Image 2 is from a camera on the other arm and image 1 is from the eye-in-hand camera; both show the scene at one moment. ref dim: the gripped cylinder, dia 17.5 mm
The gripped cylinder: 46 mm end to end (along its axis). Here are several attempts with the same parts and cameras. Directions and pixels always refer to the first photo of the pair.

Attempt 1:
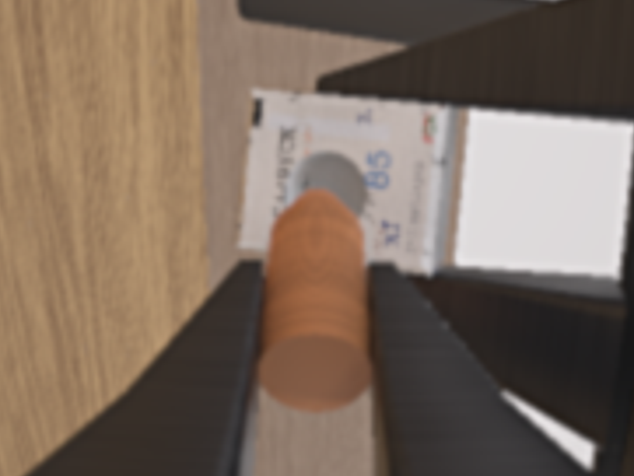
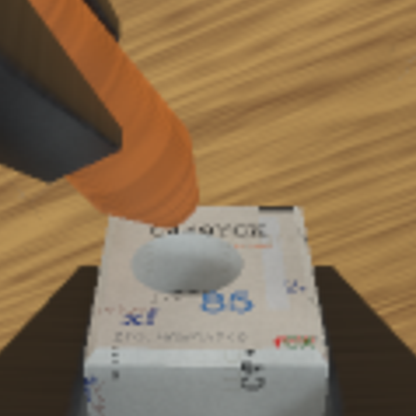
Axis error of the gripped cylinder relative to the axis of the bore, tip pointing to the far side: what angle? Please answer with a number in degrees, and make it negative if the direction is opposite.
10.3
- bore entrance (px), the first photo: (325, 193)

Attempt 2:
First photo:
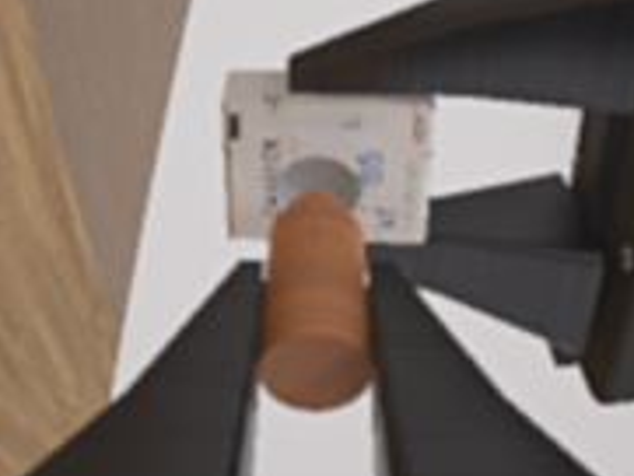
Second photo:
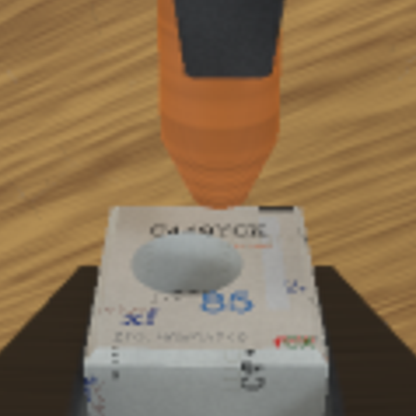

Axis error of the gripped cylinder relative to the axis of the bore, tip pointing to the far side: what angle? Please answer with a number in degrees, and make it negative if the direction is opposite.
-0.3
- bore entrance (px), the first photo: (317, 192)
